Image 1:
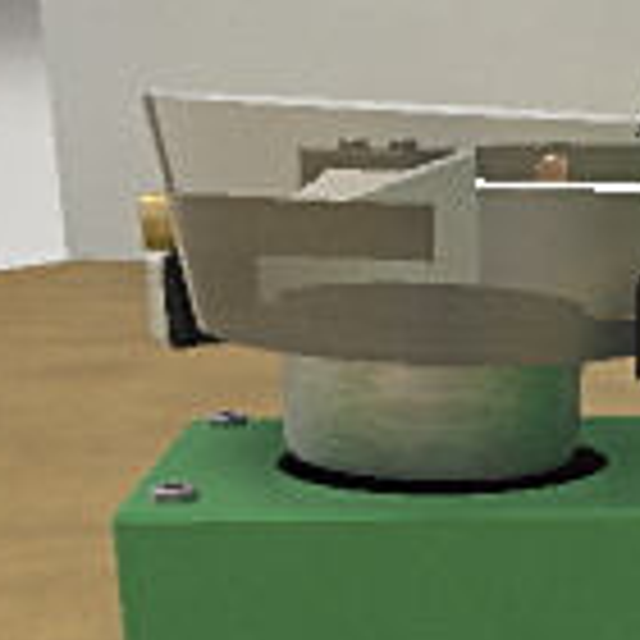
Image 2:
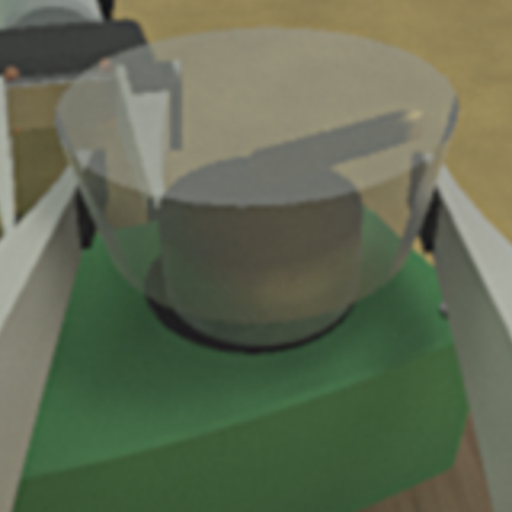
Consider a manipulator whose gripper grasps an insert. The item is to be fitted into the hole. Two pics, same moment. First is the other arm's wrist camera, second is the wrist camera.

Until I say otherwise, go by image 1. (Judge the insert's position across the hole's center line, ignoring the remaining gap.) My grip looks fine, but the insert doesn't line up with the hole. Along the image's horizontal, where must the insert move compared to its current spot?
To the right of it.
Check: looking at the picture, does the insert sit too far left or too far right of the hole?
Too far left
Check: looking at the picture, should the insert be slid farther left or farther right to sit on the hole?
Farther right
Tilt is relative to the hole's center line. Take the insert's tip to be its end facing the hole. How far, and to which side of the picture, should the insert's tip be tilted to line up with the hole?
2° to the right
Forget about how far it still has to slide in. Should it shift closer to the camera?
Yes
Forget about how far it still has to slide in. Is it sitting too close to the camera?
No
